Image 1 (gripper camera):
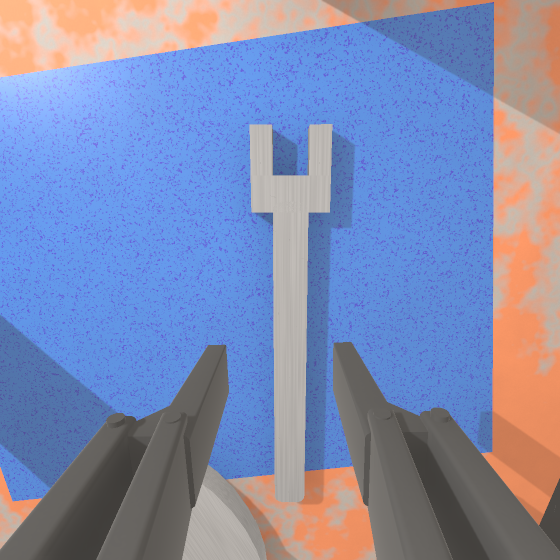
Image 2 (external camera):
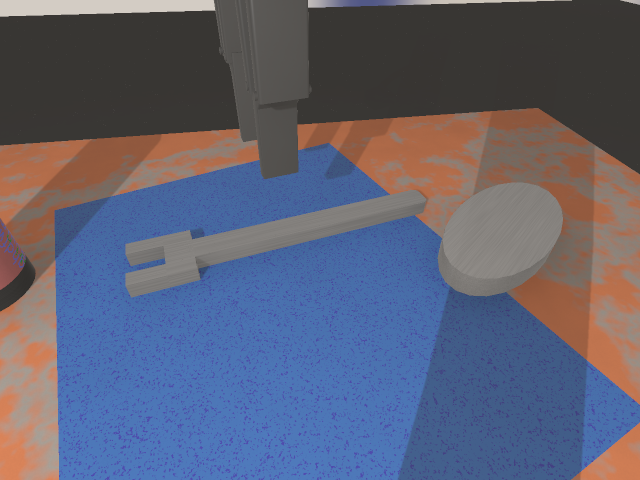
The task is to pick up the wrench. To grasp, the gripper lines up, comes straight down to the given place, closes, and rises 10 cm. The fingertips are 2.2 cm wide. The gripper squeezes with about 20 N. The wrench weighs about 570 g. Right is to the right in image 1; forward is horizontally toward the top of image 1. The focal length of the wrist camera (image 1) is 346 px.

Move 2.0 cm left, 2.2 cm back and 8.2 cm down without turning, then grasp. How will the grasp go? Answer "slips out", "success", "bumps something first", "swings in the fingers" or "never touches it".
bumps something first

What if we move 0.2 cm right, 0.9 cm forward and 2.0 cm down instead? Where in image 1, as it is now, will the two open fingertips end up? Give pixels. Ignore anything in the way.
(237, 332) and (331, 330)

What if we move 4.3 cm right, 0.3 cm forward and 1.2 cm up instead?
(333, 377) and (449, 375)
